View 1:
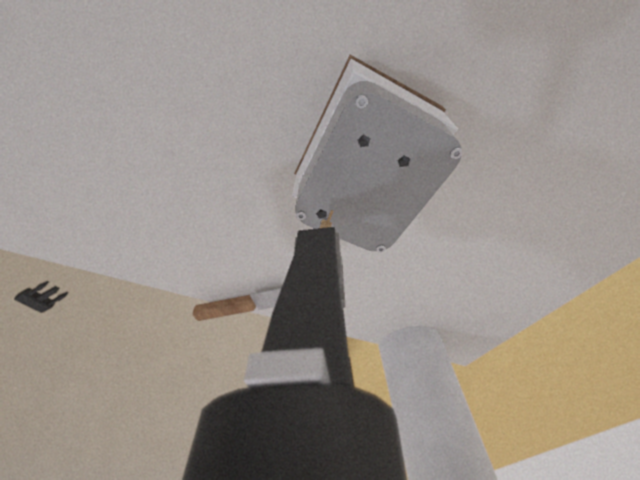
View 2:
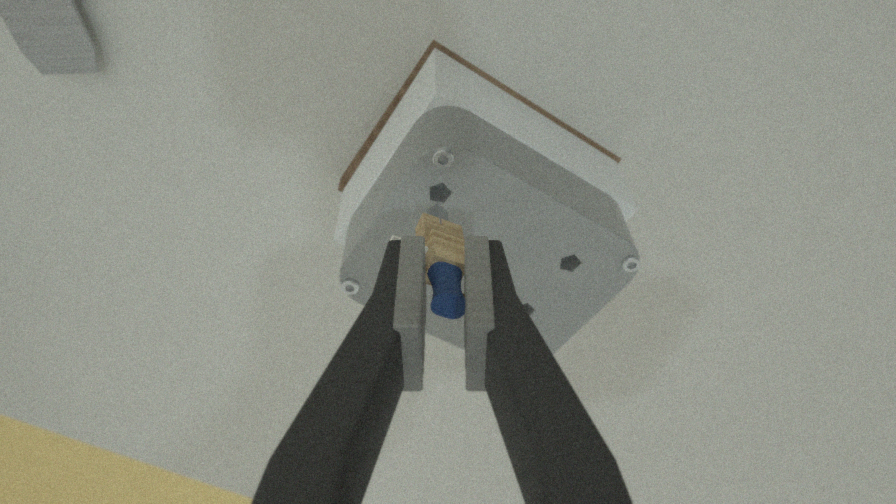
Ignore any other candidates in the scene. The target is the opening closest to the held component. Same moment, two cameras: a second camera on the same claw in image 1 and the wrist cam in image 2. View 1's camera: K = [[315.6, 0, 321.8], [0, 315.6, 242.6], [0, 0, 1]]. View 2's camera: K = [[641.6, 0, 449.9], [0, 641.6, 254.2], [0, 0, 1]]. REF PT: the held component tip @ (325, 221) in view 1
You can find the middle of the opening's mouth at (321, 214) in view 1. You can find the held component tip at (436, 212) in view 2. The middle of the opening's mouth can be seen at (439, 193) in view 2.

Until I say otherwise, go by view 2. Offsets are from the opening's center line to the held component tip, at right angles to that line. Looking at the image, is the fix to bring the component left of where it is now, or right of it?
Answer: The fix is to bring it right.
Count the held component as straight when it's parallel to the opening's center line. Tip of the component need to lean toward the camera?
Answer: Yes
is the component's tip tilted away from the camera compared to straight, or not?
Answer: yes
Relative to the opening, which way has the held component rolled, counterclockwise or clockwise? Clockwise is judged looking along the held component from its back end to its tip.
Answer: Counterclockwise
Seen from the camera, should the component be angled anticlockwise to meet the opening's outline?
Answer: No
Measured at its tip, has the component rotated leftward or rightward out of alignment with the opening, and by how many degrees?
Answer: Leftward, 4°
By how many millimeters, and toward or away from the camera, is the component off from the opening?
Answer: 2.3 mm away from the camera.
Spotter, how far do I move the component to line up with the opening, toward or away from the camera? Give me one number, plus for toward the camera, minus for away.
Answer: +2.3 mm
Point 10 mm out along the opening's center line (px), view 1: (320, 224)
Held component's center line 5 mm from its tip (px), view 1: (324, 226)
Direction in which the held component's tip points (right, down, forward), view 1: [0.12, -0.58, 0.81]
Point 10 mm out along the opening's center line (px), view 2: (440, 214)
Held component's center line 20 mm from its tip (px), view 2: (442, 253)
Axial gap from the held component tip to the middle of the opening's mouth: 5.7 mm
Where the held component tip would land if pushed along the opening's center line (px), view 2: (436, 200)
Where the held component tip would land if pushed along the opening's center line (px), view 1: (325, 215)
